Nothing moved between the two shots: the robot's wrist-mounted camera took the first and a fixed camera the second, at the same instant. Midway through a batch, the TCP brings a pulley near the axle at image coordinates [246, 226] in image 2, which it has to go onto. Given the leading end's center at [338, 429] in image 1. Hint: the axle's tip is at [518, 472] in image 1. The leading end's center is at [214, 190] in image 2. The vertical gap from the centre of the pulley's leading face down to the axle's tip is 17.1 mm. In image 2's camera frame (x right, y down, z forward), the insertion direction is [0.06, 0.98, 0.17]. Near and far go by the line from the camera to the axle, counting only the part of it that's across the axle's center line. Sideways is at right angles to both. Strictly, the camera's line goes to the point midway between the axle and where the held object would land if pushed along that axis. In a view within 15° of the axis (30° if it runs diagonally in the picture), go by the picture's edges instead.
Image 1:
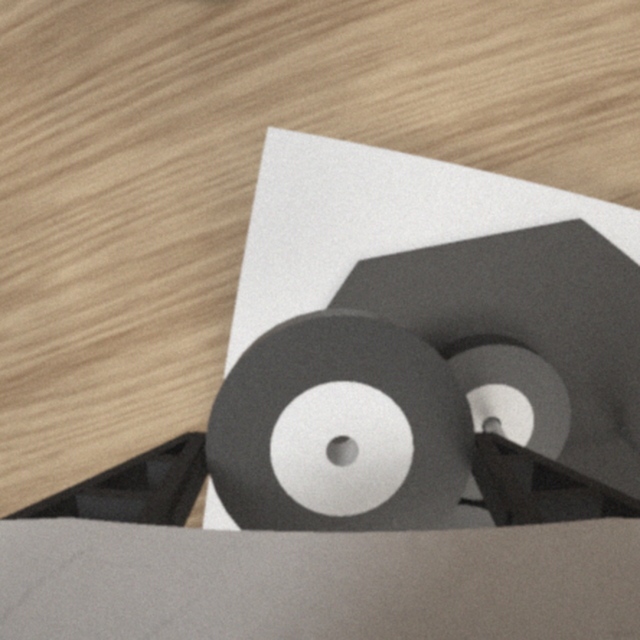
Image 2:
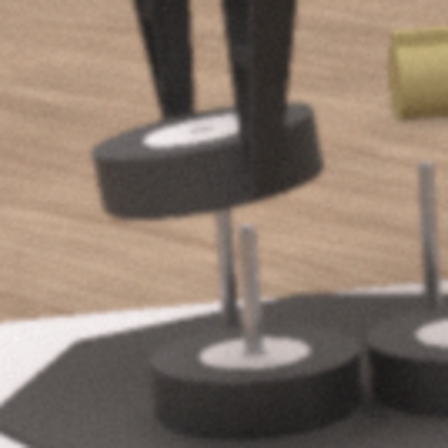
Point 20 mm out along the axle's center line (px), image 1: [545, 518]
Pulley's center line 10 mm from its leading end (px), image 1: [341, 447]
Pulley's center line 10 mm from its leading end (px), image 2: [204, 140]
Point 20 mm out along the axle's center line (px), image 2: [240, 130]
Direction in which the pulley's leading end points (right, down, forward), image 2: [0.19, 0.97, 0.15]
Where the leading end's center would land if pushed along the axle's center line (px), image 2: [220, 278]
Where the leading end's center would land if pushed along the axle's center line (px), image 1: [338, 397]
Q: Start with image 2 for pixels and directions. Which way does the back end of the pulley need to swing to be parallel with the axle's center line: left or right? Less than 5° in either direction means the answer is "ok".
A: Right
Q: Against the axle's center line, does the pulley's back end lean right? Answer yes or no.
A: No
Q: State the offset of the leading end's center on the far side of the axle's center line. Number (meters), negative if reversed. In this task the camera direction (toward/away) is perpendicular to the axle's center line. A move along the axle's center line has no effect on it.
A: -0.0426
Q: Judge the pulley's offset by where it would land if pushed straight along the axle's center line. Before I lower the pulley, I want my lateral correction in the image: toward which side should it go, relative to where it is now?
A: The right.
